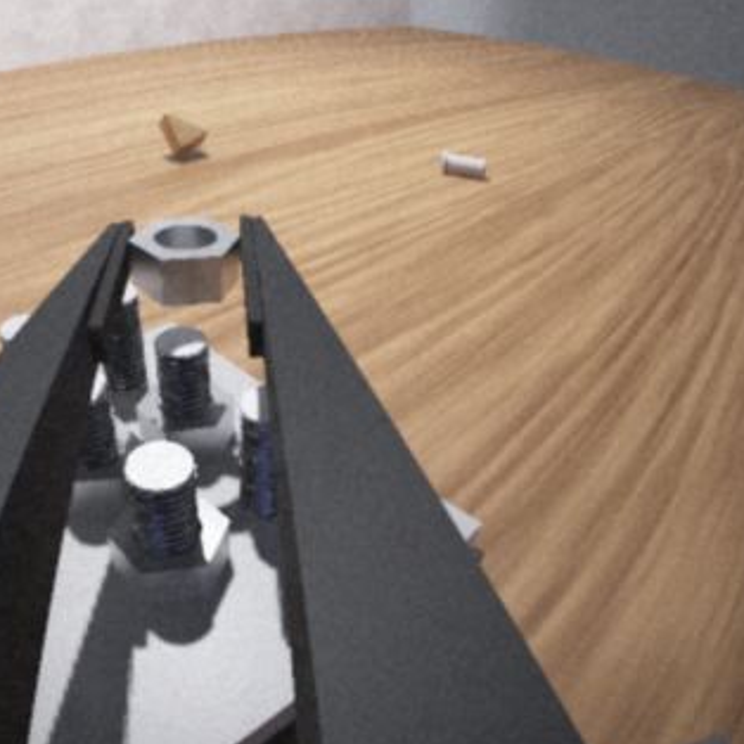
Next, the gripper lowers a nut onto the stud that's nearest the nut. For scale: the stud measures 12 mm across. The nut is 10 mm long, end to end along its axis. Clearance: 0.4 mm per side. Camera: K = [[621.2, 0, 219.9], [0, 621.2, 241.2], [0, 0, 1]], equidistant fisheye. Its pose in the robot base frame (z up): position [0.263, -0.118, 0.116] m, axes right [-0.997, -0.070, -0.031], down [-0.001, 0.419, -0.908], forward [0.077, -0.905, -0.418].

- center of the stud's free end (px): (180, 340)
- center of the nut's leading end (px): (186, 283)
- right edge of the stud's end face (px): (207, 338)
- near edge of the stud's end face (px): (181, 355)
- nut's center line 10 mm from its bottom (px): (185, 237)
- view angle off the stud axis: 56°
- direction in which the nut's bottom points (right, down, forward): [-0.01, 0.92, 0.40]
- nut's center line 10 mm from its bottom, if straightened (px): (183, 238)
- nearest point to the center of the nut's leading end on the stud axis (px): (176, 288)
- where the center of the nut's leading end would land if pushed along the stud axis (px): (189, 334)

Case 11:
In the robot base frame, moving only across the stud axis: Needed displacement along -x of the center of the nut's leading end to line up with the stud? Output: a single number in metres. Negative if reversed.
-0.0017

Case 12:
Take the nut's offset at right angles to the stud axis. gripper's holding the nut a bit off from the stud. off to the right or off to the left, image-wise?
to the right

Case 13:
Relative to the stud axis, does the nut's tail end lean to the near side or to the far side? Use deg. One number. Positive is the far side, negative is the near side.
+1

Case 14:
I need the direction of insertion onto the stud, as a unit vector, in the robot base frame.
[0.00, 0.00, -1.00]

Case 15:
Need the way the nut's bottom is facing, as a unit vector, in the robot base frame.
[0.04, 0.02, -1.00]

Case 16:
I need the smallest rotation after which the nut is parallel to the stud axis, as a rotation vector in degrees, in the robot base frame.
[-1, 2, 0]
